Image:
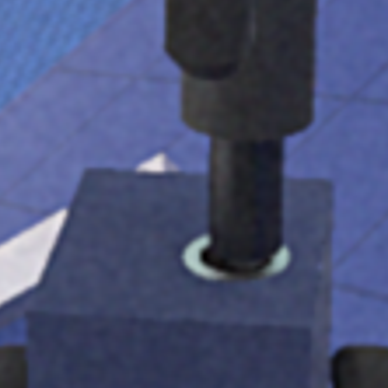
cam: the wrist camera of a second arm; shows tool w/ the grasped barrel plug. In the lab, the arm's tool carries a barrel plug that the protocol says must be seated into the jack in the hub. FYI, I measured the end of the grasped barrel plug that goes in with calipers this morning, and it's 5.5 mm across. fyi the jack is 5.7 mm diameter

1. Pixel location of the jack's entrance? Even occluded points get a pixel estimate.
(236, 256)
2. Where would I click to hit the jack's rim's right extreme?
(274, 256)
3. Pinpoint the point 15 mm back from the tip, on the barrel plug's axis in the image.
(247, 64)
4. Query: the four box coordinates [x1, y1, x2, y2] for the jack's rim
[198, 238, 274, 275]
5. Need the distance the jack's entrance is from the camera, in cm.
15.2 cm
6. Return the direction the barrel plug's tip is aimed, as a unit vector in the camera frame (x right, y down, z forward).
[-0.01, 0.96, 0.29]
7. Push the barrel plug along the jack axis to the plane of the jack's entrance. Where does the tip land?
(245, 265)
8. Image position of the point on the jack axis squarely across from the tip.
(236, 247)
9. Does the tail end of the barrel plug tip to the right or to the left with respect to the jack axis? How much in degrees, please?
right, 1°
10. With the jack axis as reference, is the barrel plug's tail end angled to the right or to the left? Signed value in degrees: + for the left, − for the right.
-1
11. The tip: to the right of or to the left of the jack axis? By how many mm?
right, 0.6 mm
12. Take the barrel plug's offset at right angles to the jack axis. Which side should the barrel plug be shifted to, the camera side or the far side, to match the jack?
The far side, 1.3 mm.
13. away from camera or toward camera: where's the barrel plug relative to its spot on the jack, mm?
toward camera, 1.3 mm
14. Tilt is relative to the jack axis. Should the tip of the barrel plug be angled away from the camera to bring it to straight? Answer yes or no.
yes
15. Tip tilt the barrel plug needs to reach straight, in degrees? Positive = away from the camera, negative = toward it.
+3°
